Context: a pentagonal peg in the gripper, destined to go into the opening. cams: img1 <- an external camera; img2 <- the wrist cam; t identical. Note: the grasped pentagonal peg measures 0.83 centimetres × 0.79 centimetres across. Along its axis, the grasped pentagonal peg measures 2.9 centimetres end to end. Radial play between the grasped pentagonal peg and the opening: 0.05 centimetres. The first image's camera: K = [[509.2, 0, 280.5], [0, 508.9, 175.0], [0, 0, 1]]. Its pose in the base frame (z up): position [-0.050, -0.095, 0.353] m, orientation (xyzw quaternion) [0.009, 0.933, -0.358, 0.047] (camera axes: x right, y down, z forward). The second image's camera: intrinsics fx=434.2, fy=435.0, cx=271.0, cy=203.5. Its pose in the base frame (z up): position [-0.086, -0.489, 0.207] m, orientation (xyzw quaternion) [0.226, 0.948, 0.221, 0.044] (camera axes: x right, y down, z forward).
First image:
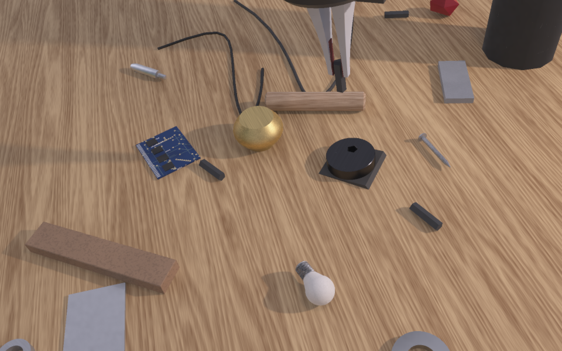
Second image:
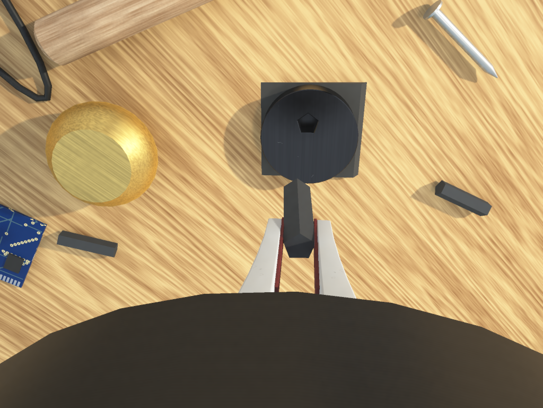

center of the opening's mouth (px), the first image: (352, 148)
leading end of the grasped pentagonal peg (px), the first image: (341, 89)
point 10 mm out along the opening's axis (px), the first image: (351, 140)
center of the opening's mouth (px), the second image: (307, 124)
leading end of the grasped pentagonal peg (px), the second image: (296, 190)
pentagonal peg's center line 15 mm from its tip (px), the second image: (297, 216)
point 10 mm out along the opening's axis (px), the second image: (307, 130)
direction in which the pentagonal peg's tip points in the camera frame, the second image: [0.03, -0.53, 0.85]
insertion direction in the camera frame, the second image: [0.07, -0.44, 0.90]
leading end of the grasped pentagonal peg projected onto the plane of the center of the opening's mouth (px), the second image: (299, 128)
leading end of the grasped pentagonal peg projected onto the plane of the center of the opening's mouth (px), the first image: (347, 149)
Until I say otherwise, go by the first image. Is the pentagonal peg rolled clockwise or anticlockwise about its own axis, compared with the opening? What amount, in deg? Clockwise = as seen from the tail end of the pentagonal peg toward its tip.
0.0°
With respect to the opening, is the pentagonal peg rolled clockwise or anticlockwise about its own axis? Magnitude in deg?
0.0°
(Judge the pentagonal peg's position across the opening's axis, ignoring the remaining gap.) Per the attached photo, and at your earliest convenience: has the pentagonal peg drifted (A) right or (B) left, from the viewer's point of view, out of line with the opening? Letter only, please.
B
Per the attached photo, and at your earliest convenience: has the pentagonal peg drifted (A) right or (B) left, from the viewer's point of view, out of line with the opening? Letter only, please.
B
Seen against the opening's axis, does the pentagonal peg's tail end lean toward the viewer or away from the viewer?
toward
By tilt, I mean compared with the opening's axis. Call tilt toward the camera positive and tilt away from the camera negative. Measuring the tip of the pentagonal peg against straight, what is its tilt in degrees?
-6.4°
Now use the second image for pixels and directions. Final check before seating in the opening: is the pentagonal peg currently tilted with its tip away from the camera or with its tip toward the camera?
It is tilted with its tip 5.8° toward the camera.
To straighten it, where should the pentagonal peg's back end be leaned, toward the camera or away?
It should be leaned toward the camera.
